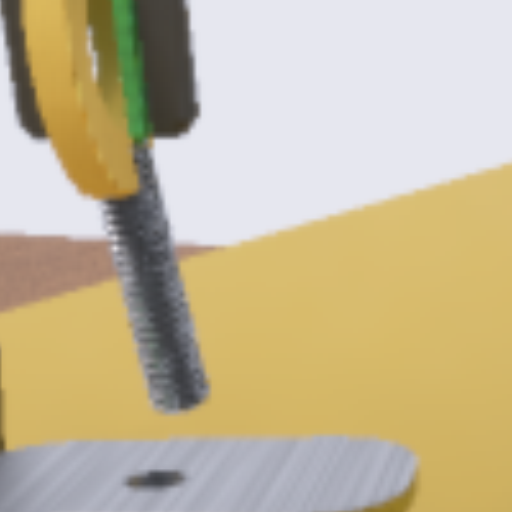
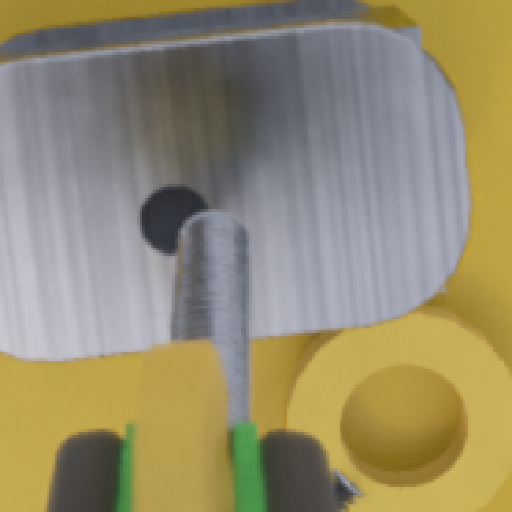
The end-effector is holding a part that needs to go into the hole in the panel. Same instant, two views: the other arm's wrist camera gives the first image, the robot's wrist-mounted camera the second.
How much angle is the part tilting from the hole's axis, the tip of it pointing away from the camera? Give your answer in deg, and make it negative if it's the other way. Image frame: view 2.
-15
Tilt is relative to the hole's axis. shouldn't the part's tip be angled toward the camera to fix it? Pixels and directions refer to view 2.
no
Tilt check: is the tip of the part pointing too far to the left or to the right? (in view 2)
right
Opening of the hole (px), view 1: [156, 480]
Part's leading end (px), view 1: [181, 399]
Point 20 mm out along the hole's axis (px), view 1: [139, 328]
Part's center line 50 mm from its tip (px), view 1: [80, 6]
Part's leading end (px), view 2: [215, 241]
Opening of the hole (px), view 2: [175, 221]
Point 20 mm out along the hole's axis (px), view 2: [173, 276]
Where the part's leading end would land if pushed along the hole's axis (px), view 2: [213, 214]
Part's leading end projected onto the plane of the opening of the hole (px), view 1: [189, 478]
